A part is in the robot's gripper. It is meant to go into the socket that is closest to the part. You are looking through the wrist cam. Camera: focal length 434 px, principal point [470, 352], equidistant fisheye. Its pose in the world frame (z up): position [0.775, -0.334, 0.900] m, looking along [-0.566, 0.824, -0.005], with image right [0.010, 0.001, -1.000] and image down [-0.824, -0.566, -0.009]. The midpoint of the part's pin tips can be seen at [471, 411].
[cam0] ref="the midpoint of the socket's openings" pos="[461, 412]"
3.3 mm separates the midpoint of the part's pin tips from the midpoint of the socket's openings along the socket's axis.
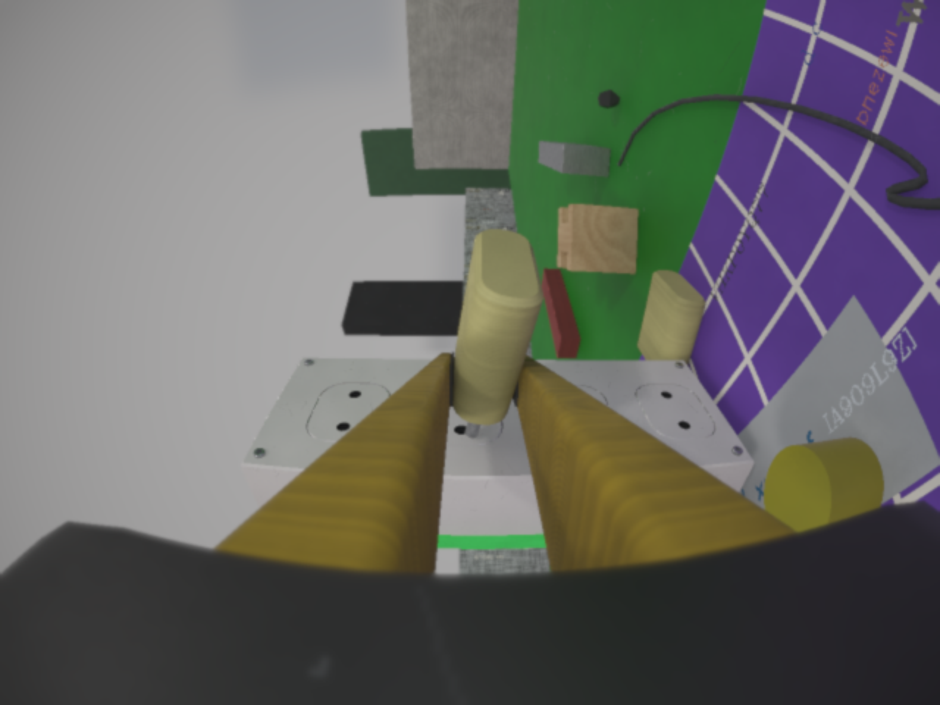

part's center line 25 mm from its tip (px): [484, 357]
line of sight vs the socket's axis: 52°
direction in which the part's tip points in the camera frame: [-0.15, 0.75, 0.65]
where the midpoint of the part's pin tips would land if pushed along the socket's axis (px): [471, 419]
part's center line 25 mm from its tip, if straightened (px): [472, 347]
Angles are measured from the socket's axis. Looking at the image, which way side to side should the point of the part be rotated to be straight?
Right
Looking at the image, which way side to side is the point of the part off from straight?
Left
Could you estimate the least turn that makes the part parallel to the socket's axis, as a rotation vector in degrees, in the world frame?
[1, -8, 11]
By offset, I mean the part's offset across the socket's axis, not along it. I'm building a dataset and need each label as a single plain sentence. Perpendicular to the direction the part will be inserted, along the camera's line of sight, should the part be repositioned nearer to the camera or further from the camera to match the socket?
It should be repositioned further from the camera.
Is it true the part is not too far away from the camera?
Yes
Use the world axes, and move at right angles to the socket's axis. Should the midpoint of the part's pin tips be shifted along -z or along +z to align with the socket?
+z
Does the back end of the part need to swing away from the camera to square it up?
Yes
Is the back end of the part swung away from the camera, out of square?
No
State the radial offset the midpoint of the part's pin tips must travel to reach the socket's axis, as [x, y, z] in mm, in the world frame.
[-0.3, 3.9, 3.5]
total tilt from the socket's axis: 13°
